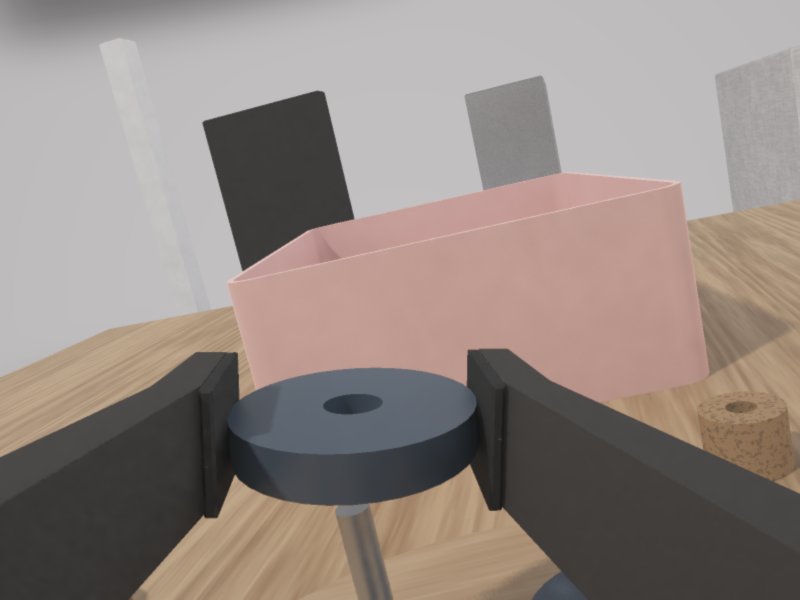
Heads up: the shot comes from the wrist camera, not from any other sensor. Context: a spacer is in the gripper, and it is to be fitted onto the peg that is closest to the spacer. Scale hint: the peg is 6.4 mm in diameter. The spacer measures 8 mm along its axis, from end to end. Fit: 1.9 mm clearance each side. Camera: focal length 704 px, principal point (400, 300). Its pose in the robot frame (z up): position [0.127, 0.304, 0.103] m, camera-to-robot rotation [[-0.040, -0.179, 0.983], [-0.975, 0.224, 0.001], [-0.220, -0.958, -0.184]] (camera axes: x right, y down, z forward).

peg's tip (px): (352, 507)
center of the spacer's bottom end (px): (355, 447)
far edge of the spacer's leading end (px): (344, 407)
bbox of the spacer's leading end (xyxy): [231, 406, 477, 506]
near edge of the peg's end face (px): (353, 515)
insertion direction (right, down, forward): [0.22, 0.96, 0.18]
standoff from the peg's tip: 12.4 mm
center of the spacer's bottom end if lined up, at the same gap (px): (335, 444)
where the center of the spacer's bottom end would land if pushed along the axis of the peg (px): (372, 513)
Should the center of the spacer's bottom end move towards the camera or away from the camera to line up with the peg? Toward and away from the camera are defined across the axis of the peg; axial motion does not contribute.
away
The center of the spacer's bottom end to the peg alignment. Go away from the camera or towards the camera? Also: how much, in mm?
away, 4.4 mm
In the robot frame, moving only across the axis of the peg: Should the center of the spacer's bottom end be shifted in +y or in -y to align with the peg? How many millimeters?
+y, 3.7 mm
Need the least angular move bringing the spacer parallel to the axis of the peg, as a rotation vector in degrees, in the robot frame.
[-10, 1, 0]
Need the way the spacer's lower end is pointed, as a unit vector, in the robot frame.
[0.01, 0.17, -0.98]
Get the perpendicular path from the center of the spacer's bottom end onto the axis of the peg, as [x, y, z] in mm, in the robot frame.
[4.0, 3.7, 0.0]
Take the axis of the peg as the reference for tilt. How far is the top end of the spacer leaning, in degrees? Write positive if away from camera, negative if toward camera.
-2°
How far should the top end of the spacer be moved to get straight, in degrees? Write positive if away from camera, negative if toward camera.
+2°
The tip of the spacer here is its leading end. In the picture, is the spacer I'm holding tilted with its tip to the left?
Yes
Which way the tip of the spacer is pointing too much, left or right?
It points too much to the left.
